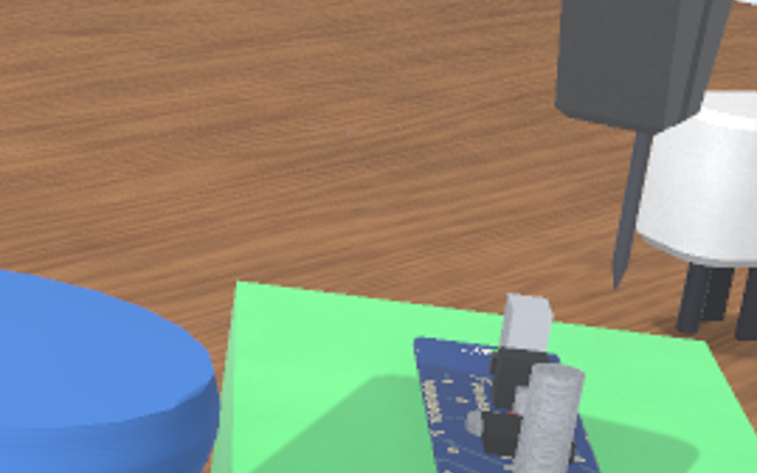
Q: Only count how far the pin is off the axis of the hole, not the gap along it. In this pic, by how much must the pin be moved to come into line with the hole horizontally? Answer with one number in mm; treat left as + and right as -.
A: +4.7 mm
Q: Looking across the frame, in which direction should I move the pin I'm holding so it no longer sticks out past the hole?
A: To the left.
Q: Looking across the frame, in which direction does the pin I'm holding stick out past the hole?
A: To the right.
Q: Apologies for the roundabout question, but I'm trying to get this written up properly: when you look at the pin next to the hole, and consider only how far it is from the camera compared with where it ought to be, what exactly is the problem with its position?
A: It's too close to the camera
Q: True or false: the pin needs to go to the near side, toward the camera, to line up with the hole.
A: False
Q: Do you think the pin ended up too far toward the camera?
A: Yes
